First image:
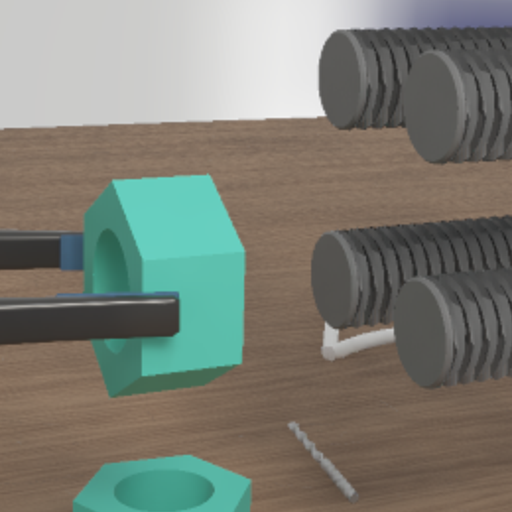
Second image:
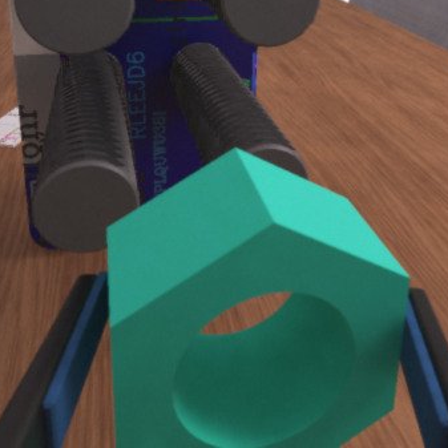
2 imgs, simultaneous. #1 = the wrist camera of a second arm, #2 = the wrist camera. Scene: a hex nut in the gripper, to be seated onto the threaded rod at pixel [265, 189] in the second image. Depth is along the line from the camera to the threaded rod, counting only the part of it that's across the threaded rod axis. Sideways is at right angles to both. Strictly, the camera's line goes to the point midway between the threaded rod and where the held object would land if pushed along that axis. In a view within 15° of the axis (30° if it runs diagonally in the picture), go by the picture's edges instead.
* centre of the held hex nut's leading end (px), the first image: [207, 281]
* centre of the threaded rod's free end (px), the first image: [418, 333]
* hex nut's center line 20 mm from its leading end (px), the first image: [112, 290]
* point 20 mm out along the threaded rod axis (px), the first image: [332, 343]
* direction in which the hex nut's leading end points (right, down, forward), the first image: [0.89, -0.04, 0.45]
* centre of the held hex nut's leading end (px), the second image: [231, 271]
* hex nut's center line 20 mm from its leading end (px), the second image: [266, 370]
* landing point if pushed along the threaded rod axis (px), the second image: [192, 159]
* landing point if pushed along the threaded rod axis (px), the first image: [380, 264]
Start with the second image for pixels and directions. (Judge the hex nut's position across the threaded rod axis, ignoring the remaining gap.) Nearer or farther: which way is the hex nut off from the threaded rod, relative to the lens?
Nearer
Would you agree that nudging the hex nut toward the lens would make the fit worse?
Yes
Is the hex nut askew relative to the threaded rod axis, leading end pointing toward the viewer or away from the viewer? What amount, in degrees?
0.0°
